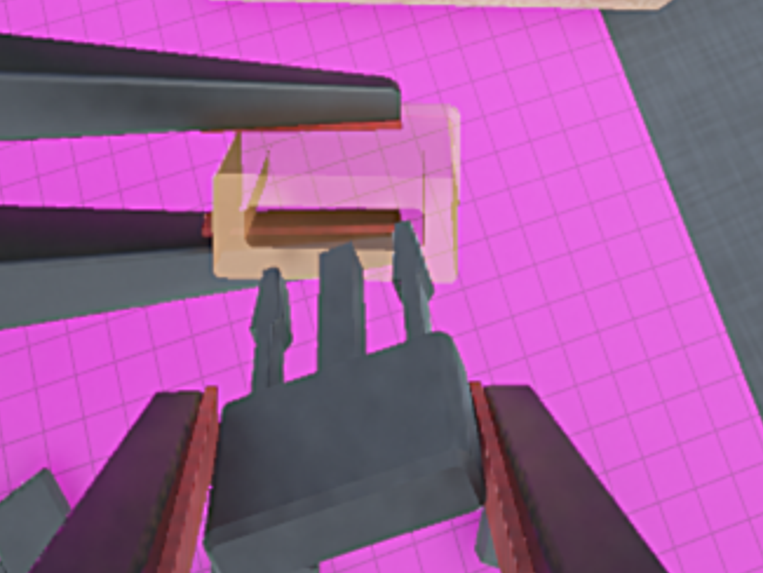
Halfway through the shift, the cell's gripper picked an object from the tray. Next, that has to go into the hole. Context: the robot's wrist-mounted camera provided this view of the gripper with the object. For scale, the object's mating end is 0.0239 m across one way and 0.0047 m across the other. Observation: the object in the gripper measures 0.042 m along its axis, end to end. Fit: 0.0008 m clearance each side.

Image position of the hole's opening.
(334, 228)
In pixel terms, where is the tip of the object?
(341, 258)
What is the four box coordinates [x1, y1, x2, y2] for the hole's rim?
[243, 204, 425, 251]
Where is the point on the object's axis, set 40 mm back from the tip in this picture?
(344, 514)
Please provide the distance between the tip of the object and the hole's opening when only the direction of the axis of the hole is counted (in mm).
5.3 mm
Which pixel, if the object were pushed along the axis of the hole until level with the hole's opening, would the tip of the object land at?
(344, 240)
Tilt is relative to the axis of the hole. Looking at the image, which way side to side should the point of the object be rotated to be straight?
Right
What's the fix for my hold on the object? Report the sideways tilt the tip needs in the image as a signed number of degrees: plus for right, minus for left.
6°
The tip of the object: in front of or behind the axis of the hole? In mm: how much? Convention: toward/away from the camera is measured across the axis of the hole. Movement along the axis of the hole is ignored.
behind, 1.6 mm
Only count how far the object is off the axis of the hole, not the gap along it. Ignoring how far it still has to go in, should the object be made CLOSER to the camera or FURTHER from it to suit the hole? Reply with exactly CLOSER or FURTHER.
CLOSER
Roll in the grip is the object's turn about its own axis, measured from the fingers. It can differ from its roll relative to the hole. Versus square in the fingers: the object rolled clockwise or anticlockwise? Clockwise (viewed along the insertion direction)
anticlockwise
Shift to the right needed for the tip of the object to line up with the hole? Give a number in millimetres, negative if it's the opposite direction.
-1.7
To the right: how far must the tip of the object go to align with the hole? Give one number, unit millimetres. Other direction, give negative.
-1.7
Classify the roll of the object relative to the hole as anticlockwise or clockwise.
anticlockwise
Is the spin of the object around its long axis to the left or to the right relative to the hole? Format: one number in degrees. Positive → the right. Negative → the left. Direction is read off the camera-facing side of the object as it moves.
-20
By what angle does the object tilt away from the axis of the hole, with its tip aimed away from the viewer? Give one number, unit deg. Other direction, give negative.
-8
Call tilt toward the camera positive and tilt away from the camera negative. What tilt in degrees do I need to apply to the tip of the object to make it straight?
-8°
